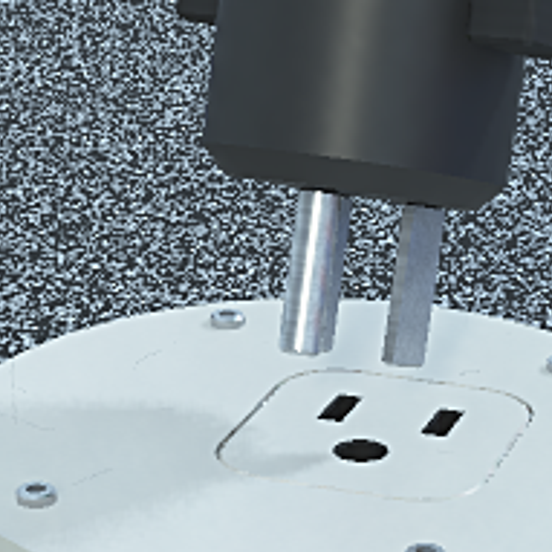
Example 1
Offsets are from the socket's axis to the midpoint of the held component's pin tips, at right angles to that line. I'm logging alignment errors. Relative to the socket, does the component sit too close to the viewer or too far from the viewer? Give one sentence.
It sits too close to the viewer.
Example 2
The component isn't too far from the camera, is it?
No, it isn't.
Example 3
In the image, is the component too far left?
Yes
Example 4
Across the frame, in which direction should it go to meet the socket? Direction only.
right
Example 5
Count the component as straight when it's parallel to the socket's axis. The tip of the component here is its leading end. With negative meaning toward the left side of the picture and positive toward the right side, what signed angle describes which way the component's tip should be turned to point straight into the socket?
+7°
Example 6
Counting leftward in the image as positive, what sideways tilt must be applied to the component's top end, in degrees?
7°
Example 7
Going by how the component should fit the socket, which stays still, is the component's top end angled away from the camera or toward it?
The top end is angled 19 degrees away from the camera.
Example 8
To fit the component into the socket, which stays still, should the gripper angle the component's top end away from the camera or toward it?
Angle the top end 19 degrees toward the camera.
